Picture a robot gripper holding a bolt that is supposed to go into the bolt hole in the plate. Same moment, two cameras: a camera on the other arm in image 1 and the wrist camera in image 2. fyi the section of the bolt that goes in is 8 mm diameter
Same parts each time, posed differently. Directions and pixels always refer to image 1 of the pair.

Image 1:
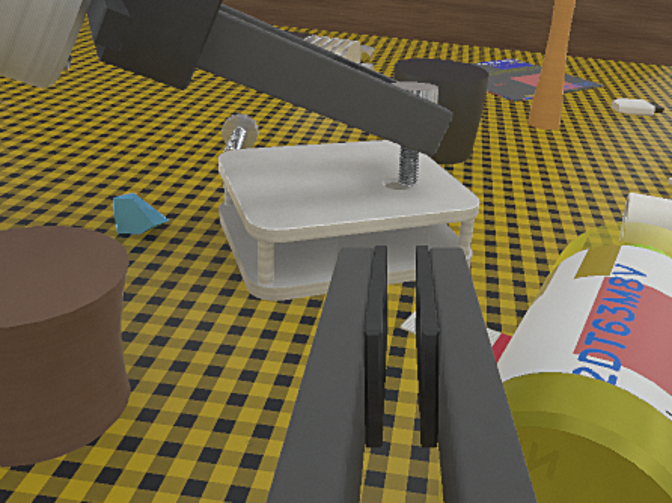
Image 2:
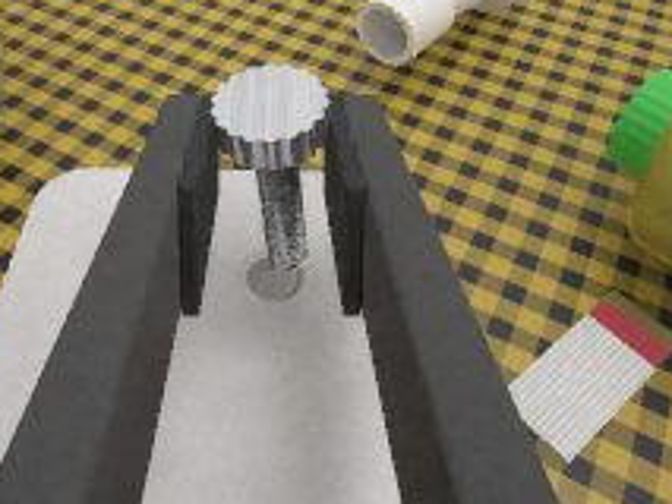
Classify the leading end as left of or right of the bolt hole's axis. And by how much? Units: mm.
4 mm right

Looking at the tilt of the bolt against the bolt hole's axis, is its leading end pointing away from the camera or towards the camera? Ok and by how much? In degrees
5° towards
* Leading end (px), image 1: (407, 183)
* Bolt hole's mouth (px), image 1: (397, 183)
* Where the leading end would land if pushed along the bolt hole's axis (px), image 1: (407, 185)
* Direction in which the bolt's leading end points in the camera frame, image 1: [-0.05, 0.95, 0.31]
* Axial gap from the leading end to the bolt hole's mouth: 1 mm

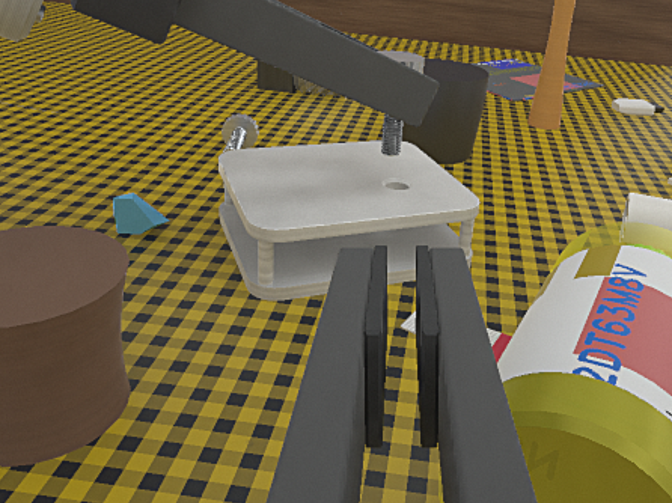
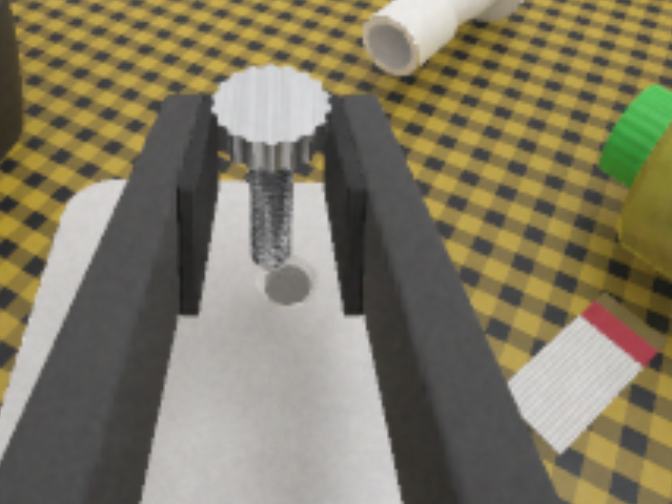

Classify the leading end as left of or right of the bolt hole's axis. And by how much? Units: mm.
4 mm left

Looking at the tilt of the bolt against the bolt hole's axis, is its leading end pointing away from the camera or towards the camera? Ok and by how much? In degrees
0°
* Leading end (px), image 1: (390, 153)
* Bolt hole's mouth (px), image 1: (397, 183)
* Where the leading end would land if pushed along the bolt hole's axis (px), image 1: (388, 181)
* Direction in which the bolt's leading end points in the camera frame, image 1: [-0.09, 0.92, 0.39]
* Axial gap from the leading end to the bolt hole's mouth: 12 mm

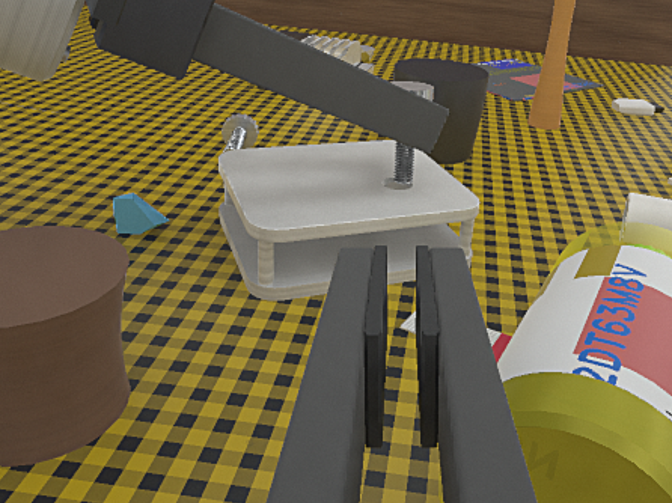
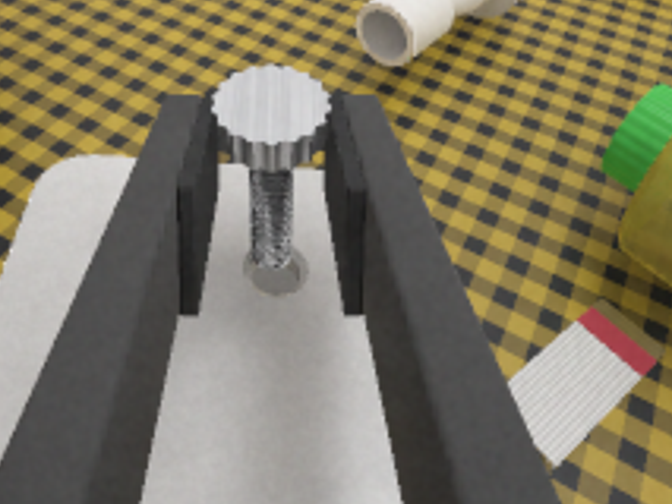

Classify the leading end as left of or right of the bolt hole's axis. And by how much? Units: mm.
2 mm right

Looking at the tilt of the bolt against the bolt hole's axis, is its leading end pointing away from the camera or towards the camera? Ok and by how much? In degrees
3° towards
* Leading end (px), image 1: (403, 181)
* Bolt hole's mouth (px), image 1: (397, 183)
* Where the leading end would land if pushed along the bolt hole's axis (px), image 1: (403, 182)
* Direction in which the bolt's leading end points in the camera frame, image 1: [-0.05, 0.94, 0.34]
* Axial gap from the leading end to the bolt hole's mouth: 0 mm
